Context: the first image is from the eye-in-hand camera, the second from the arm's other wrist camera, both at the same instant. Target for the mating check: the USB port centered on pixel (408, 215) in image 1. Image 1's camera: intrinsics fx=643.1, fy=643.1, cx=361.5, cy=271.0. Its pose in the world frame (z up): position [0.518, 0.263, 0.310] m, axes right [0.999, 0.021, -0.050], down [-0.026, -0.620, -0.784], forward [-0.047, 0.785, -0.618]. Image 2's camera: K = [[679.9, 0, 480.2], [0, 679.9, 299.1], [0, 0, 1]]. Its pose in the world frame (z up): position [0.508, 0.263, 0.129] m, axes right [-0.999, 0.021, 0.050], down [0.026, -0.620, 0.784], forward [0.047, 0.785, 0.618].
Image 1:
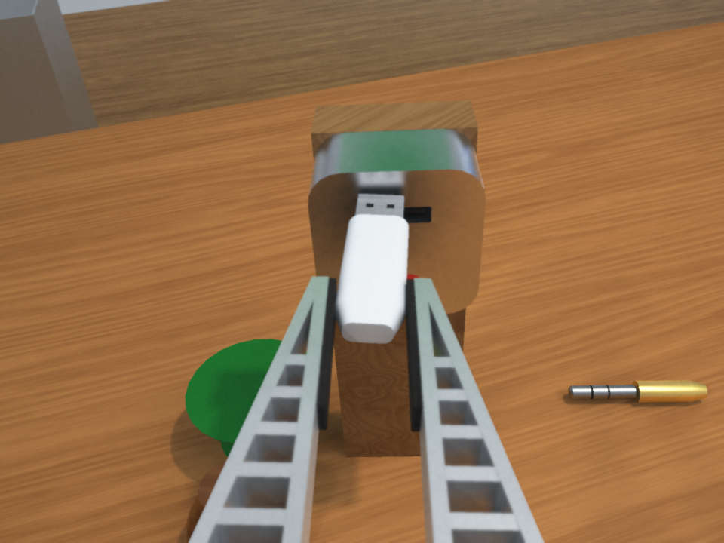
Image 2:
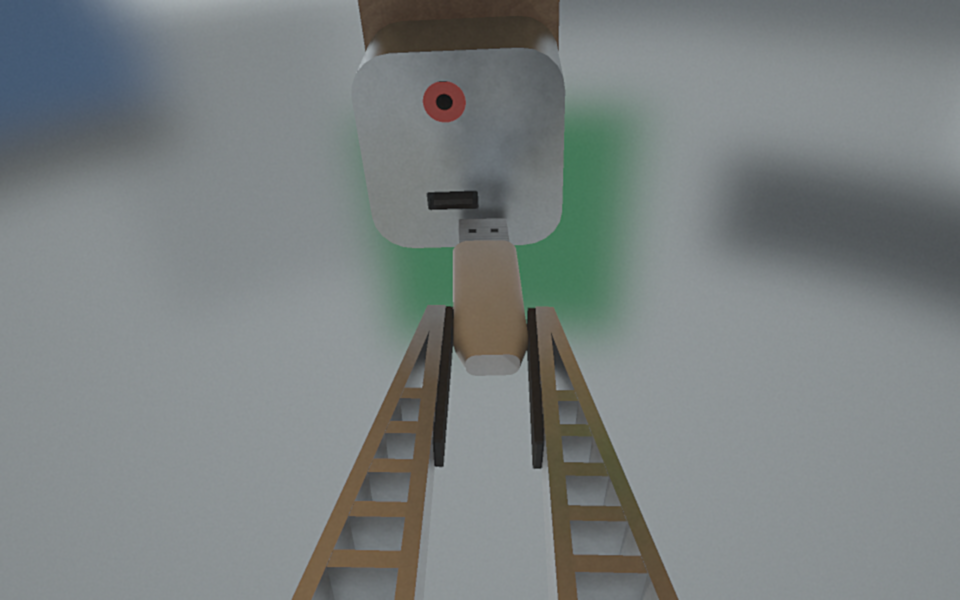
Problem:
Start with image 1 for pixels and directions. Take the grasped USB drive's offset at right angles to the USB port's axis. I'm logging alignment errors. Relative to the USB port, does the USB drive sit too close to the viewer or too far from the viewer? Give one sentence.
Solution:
It sits too close to the viewer.
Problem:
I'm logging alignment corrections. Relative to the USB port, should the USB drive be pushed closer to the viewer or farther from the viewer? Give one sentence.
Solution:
It should be pushed farther from the viewer.
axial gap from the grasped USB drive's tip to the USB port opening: 2.4 mm
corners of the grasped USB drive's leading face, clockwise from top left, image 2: [458, 218], [506, 217], [506, 233], [458, 234]
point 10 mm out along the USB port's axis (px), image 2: [450, 221]
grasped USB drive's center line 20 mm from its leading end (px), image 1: [376, 246]
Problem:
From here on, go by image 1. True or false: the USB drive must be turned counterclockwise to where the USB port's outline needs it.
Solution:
True
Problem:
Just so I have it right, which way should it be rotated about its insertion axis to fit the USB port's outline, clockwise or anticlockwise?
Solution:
Anticlockwise
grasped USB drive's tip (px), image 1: [381, 201]
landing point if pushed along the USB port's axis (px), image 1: [381, 196]
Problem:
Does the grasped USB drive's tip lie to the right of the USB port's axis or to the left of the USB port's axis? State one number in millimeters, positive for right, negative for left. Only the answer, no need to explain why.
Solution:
-7.0
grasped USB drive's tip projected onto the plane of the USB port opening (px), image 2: [482, 221]
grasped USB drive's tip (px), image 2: [482, 226]
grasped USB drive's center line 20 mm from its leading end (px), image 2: [485, 273]
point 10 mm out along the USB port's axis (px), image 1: [409, 236]
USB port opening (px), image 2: [452, 200]
